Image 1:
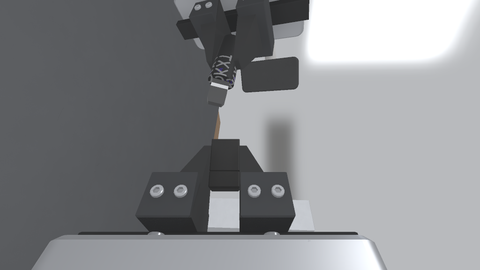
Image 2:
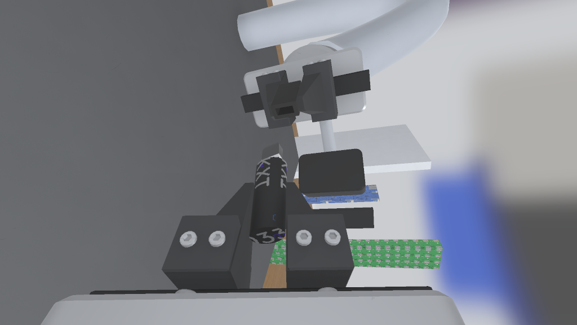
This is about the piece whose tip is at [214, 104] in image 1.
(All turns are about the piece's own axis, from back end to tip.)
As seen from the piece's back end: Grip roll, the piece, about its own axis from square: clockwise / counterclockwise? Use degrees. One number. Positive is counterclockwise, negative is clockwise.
+25.7

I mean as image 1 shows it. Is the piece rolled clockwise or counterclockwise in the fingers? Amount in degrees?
25.7° clockwise

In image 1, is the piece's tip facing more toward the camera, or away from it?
toward
